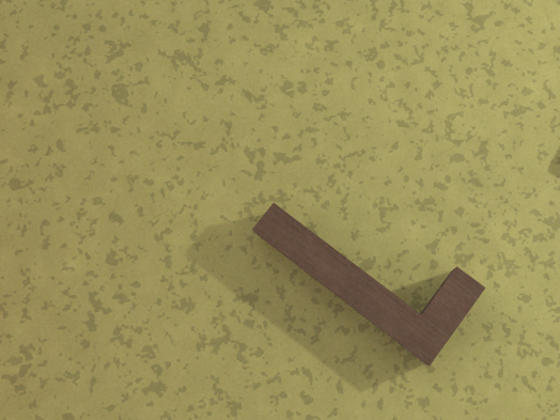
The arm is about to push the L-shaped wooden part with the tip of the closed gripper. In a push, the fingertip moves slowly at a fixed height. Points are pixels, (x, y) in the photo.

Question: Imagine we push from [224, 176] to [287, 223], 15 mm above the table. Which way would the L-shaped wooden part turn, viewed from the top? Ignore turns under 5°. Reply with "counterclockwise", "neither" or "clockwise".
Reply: neither
